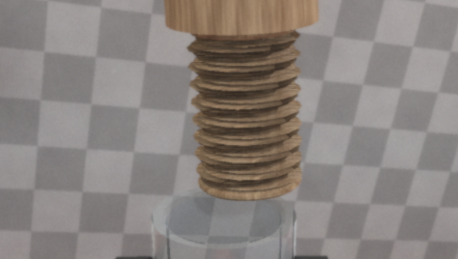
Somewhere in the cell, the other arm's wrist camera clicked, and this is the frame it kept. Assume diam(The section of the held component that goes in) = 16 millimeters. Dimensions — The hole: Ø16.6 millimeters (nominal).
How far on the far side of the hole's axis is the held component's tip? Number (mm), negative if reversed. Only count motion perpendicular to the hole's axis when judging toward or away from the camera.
7

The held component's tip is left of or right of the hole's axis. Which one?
right

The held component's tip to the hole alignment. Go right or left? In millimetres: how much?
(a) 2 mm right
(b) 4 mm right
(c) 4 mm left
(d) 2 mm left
c

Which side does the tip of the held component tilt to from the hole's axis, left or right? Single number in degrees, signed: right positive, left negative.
3

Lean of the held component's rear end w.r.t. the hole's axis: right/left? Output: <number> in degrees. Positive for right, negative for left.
-3

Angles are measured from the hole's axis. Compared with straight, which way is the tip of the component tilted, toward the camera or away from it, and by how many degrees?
Toward the camera, 3°

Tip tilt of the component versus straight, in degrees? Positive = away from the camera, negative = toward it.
-3°

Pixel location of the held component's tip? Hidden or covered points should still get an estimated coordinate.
(250, 183)

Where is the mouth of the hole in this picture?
(224, 214)

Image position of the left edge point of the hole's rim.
(165, 214)

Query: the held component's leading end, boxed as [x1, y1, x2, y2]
[201, 166, 298, 201]

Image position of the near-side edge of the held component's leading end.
(250, 201)

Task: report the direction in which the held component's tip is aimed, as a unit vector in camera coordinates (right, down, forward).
[0.03, 0.92, 0.40]

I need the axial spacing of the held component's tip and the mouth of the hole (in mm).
2 mm

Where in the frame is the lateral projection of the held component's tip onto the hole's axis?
(224, 202)

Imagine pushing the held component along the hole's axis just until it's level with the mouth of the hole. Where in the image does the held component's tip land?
(250, 194)

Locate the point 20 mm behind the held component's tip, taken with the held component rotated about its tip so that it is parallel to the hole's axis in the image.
(250, 50)
